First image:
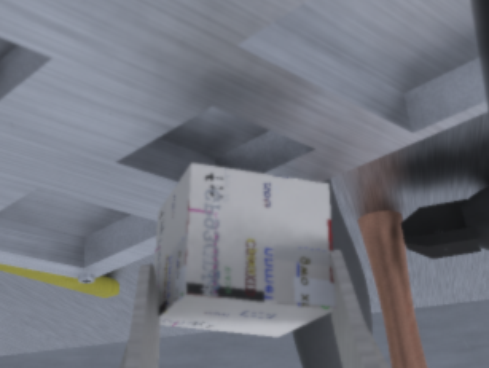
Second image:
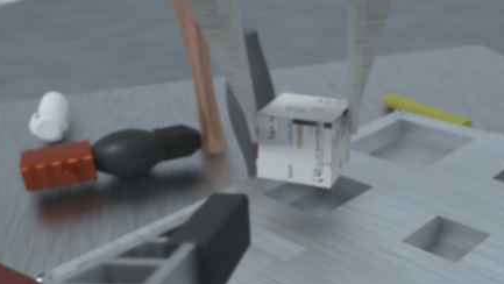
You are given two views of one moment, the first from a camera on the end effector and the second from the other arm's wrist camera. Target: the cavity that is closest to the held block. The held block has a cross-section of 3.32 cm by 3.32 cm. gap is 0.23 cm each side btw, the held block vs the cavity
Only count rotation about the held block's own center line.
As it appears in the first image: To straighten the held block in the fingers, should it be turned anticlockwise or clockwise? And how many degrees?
20° anticlockwise

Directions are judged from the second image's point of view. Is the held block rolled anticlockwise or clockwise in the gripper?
clockwise

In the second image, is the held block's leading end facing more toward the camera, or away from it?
away

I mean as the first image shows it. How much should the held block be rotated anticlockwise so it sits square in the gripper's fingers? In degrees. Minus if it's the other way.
+20

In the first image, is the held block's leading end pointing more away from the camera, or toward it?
away

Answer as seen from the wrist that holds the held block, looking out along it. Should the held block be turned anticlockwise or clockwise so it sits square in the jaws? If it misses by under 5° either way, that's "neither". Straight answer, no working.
anticlockwise
